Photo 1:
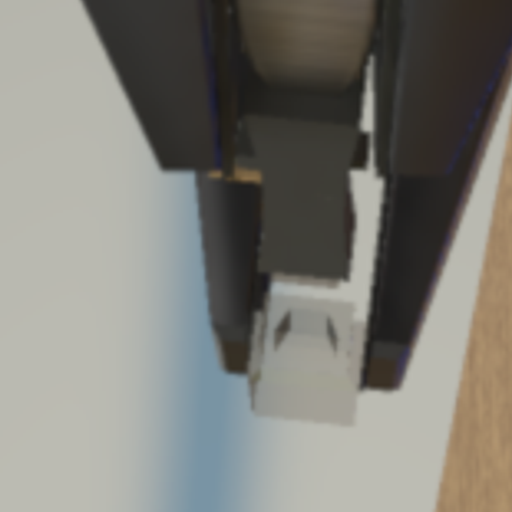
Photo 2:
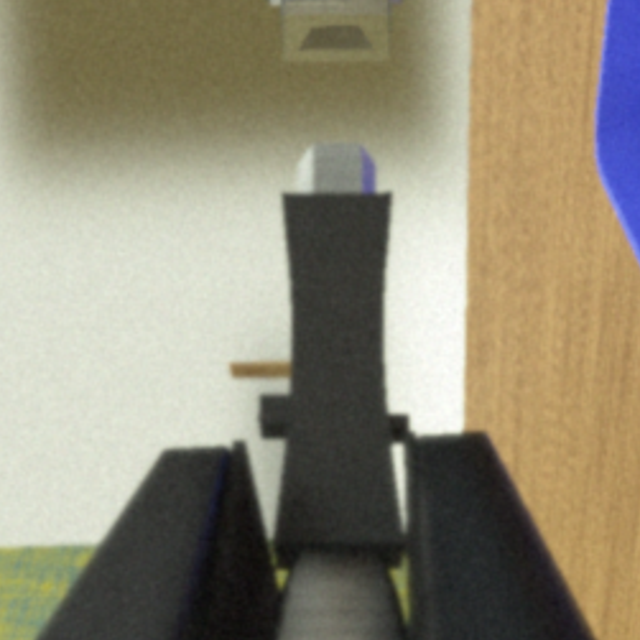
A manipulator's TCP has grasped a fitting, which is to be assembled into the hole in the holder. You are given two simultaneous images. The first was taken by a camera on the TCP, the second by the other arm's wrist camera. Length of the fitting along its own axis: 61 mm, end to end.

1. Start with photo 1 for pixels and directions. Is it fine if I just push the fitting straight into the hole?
Yes. It's lined up and straight, so guide it straight in.
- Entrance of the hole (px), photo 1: (307, 322)
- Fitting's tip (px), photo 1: (307, 273)
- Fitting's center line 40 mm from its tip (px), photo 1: (306, 45)
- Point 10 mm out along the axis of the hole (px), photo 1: (307, 286)
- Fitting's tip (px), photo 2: (336, 152)
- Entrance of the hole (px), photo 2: (336, 38)
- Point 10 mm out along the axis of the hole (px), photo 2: (336, 122)
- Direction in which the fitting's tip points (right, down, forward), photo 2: [0.00, -0.87, 0.48]
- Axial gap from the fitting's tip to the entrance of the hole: 13 mm
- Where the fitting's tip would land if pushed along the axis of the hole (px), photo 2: (336, 38)
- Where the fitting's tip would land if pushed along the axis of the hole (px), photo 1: (307, 322)
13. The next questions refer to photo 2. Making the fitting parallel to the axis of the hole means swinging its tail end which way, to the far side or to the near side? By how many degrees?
Near side, 0.1°
